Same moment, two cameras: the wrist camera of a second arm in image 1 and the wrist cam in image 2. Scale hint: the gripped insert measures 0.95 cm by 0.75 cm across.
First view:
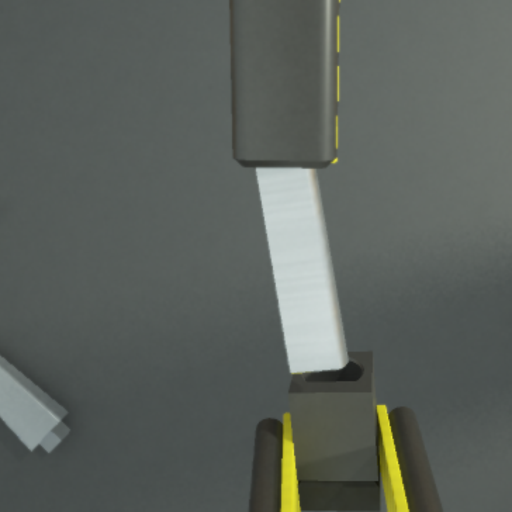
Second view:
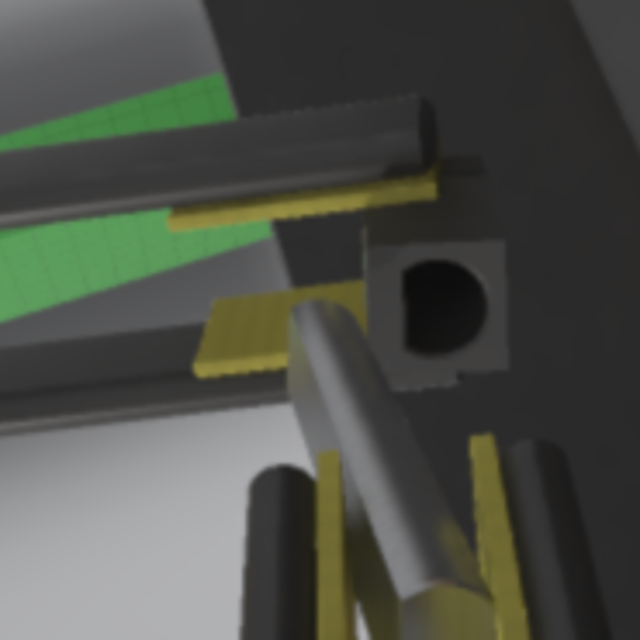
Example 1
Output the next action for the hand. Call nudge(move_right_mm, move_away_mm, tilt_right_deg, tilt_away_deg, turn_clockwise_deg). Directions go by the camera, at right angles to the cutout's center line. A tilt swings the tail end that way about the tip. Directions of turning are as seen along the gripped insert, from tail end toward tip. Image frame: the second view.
nudge(12.4, 1.2, -9, 6, -5)
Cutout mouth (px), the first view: (332, 371)
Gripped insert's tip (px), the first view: (318, 366)
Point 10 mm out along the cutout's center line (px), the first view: (328, 318)
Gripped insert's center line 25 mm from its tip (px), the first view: (292, 209)
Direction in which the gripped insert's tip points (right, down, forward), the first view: [0.17, 0.99, 0.02]
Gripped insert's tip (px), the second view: (315, 346)
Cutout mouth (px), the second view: (437, 308)
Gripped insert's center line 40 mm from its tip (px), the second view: (403, 566)
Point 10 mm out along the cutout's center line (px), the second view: (445, 359)
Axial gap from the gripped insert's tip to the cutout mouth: 0.008 m
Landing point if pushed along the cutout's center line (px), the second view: (315, 308)
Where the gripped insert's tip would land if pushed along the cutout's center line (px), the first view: (322, 410)
